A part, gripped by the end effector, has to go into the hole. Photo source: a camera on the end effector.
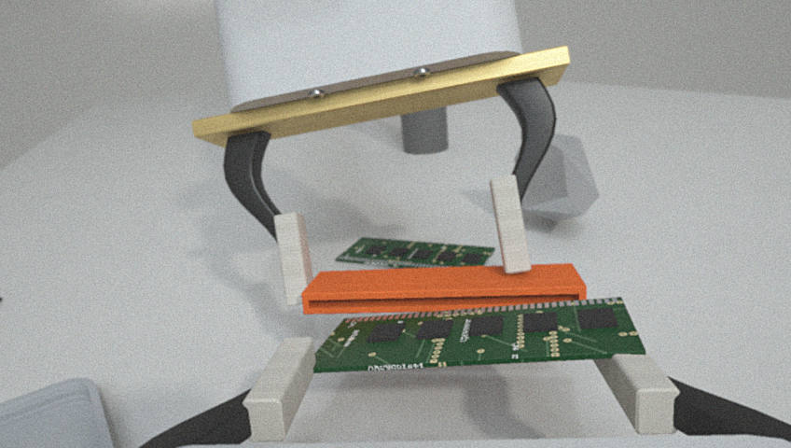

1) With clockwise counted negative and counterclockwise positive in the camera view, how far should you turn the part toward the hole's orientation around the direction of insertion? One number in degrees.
-6°
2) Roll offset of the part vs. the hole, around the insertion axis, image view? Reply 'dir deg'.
ccw 6
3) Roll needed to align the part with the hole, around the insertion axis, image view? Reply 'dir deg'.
cw 6
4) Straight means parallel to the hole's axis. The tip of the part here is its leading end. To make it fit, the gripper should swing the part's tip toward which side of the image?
Left
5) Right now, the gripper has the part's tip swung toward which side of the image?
Right
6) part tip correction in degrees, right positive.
-6
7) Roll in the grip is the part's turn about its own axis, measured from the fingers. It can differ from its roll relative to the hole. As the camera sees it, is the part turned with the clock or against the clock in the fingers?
against
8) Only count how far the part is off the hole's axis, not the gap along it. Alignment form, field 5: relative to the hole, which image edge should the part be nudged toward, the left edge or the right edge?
Left edge
